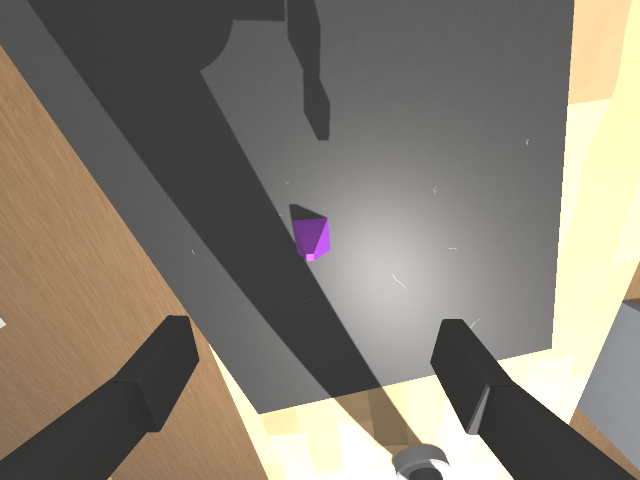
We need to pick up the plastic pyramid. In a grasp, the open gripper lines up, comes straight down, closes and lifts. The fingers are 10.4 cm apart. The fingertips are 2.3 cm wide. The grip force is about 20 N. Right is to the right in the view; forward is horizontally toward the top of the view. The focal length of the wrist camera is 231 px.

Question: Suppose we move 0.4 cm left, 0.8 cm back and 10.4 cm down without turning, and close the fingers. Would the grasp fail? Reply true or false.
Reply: false

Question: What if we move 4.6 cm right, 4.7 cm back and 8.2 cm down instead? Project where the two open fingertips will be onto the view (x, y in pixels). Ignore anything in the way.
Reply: (309, 304) and (433, 306)

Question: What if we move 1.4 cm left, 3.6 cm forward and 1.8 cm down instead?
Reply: (166, 246) and (400, 250)

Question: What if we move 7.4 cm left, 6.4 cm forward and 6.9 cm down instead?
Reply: (106, 168) and (280, 172)

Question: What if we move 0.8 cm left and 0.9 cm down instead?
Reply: (187, 323) and (409, 326)
